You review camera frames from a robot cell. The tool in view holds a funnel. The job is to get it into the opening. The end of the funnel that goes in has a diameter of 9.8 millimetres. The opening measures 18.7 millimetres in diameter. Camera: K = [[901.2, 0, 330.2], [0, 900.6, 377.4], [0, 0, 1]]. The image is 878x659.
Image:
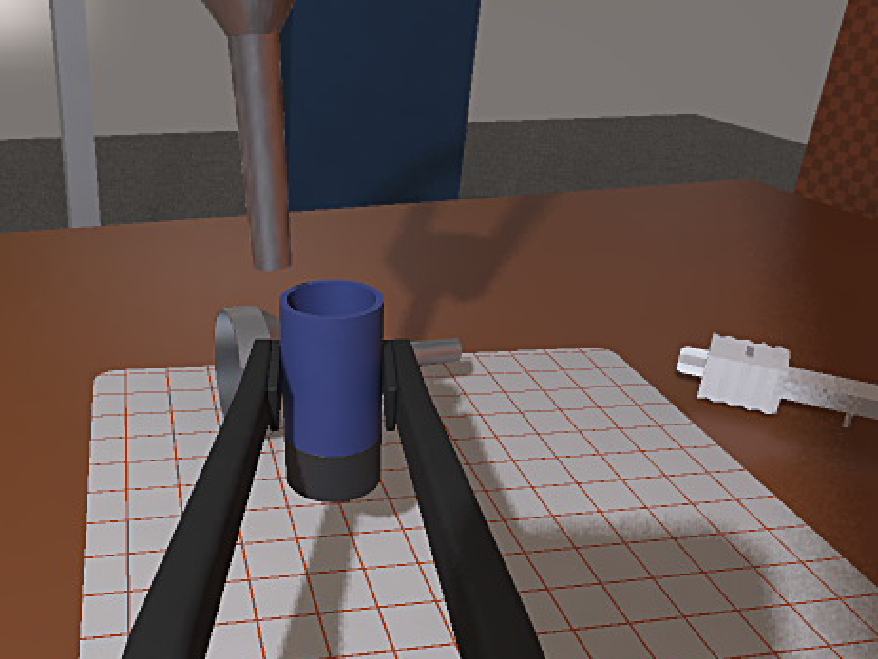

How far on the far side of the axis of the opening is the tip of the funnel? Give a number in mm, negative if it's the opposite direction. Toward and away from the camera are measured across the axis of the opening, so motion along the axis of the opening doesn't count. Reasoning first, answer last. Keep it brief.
Leading end at (272, 265), opening at (331, 298)
Gap along the axis ≈ 7.5 mm
Pushed straight in, it lands at (274, 300)
Its miss has a component of 0.4 px to the near side
Scale that way ≈ 1.82 px/mm
Offset = 0.4 / 1.82 = 0.2 mm
Final answer: -0.2

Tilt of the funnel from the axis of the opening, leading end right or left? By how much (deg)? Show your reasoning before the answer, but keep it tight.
Leading end at (272, 265)
30 mm back along its center line: (259, 112)
If it were straight, that would be at (266, 115)
The difference has a component of 7.4 px left
At about 5.27 px/mm, that's 7.4 / 5.27 = 1.4 mm
Its back end leans asin(1.4 / 30) = 3° that way, so its leading end points right
Final answer: 3° right

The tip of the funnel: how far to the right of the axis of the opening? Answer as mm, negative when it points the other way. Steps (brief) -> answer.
Leading end at (272, 265), opening at (331, 298)
Gap along the axis ≈ 7.5 mm
Pushed straight in, it lands at (274, 300)
Its miss has a component of 57.4 px left
Scale that way ≈ 4.83 px/mm
Offset = 57.4 / 4.83 = 11.9 mm
Final answer: -11.9

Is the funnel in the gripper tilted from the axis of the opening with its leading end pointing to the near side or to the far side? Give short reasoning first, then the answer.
If it were straight, the funnel would be seen about 70° from end-on
It's seen about 78° from end-on
Its back end leans 78 - 70 = 8° to the far side, so its leading end points to the near side
Final answer: near side
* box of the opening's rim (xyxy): [286, 282, 376, 316]
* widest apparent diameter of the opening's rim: 90 px
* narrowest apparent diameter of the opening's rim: 34 px
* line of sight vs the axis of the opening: 68°
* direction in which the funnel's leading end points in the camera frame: [0.06, 0.94, 0.33]
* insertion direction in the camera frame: [0.01, 0.89, 0.46]
